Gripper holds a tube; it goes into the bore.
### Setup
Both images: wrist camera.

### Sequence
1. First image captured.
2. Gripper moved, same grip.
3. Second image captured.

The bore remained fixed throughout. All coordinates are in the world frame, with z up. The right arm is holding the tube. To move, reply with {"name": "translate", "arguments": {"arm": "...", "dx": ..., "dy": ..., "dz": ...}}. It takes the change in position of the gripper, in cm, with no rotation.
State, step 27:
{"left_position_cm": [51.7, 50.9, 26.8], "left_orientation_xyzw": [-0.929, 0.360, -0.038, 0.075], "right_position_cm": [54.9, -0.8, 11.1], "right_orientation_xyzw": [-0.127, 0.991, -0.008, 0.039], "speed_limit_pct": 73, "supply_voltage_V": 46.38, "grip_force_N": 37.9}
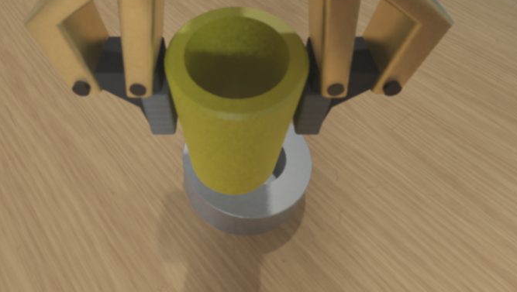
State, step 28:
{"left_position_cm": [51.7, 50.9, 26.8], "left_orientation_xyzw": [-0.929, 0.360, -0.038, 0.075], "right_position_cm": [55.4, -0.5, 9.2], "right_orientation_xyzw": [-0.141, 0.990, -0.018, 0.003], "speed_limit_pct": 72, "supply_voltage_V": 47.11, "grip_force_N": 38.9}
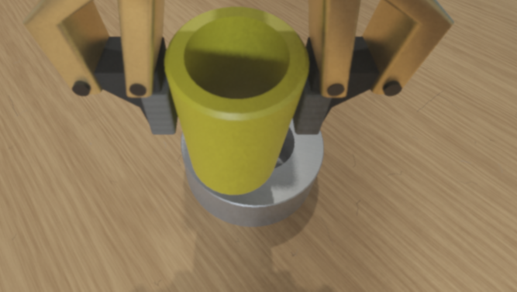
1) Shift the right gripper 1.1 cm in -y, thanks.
{"name": "translate", "arguments": {"arm": "right", "dx": 0.0, "dy": -1.1, "dz": 0.0}}
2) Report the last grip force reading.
38.9 N
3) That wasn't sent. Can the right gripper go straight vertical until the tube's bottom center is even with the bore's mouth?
{"name": "translate", "arguments": {"arm": "right", "dx": 0.0, "dy": 0.0, "dz": -2.6}}
